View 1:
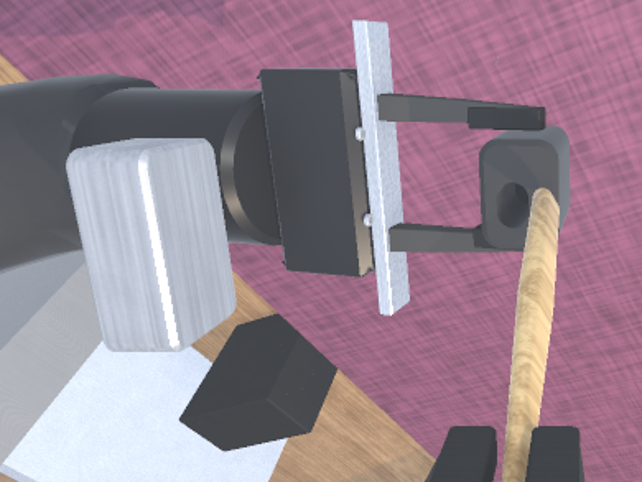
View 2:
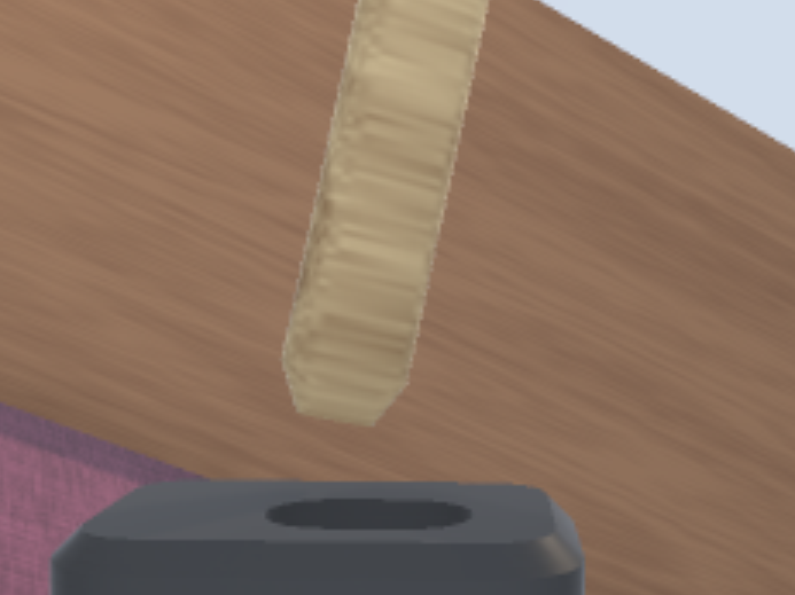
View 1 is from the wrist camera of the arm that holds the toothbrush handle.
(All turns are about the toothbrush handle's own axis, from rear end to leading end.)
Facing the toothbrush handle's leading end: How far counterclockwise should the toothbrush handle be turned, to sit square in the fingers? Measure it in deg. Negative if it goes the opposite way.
26
